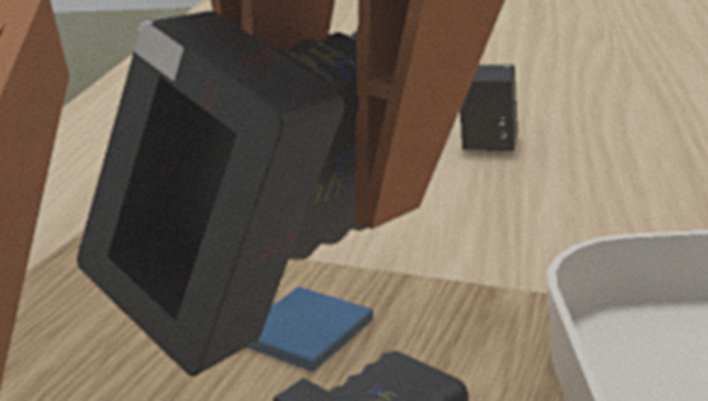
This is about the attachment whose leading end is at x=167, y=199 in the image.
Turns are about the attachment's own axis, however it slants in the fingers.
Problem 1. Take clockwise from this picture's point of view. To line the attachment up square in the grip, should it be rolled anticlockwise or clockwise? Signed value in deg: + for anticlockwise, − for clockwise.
15.3
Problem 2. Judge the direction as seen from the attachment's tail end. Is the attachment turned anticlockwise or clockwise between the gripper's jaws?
anticlockwise
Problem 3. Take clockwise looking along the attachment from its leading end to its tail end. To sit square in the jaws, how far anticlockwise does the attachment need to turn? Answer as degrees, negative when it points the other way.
15.3
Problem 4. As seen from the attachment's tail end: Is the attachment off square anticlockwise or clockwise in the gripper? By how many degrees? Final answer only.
anticlockwise, 15.3 deg
